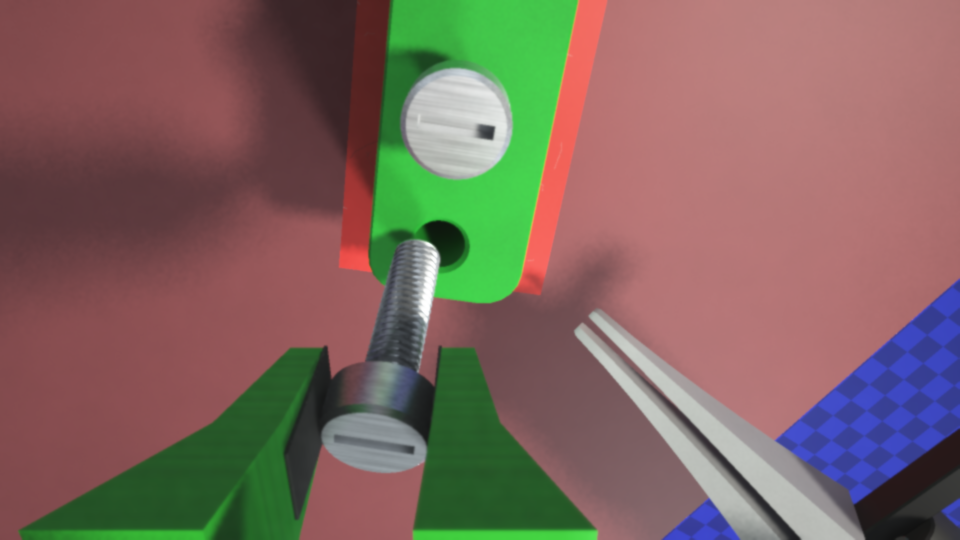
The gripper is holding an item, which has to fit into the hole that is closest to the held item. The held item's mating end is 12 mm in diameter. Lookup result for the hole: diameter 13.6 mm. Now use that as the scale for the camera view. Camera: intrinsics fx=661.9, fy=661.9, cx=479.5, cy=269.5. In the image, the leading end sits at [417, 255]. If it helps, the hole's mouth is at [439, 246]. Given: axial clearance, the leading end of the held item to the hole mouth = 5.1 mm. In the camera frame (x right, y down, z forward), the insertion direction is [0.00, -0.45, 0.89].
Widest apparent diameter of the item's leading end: 46 px
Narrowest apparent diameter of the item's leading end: 33 px
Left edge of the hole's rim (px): [413, 241]
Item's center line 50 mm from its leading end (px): [379, 421]
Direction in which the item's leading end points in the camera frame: [0.08, -0.67, 0.73]
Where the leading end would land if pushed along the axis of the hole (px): [419, 247]

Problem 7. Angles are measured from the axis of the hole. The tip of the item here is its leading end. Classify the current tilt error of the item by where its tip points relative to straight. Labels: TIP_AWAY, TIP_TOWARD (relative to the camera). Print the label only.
TIP_TOWARD

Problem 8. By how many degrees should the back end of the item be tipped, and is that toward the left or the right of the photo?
1.8°, toward the right.

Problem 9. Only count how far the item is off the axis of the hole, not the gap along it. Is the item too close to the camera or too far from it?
Too far

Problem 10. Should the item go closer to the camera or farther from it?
Closer
